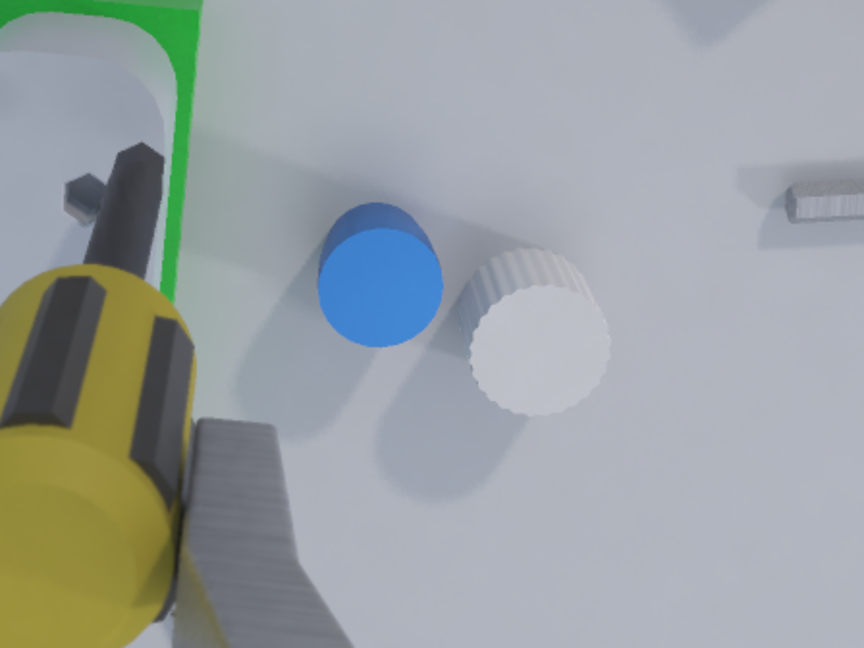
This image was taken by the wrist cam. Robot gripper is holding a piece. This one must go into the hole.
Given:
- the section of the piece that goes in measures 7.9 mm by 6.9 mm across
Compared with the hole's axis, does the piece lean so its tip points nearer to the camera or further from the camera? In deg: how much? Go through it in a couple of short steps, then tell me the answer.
If it were straight, the piece would be seen about 15° from end-on
It's seen about 17° from end-on
Its rear end leans 17 - 15 = 2° further from the camera, so its tip points nearer to the camera
Final answer: 2 degrees nearer

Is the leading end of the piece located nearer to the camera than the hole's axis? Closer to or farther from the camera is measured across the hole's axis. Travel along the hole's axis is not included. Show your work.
Tip at (140, 167), hole at (86, 200)
Gap along the axis ≈ 10.4 mm
Pushed straight in, it lands at (145, 150)
Its miss has a component of 66.1 px nearer to the camera
Scale that way ≈ 6.5 px/mm
Offset = 66.1 / 6.5 = 10.2 mm
Final answer: yes

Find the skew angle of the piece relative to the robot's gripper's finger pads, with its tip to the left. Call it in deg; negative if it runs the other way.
0

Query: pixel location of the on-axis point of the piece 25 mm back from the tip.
(126, 222)
